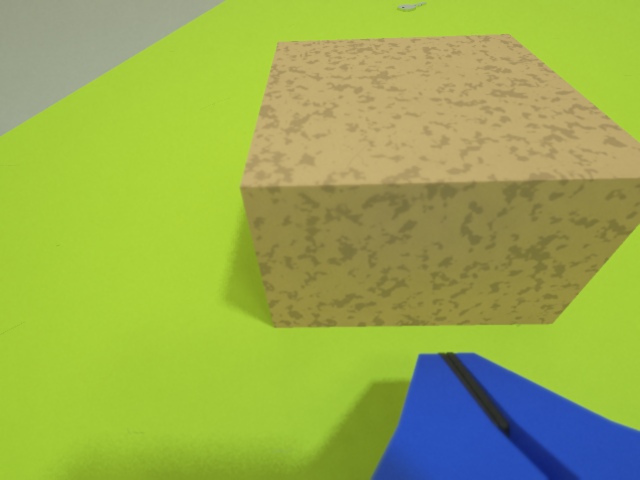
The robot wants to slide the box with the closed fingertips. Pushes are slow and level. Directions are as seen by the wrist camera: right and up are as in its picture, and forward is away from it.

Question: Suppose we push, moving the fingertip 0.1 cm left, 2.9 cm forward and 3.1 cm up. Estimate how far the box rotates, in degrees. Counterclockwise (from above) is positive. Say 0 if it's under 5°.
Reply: 0

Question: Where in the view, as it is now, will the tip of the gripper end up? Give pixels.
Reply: (410, 244)
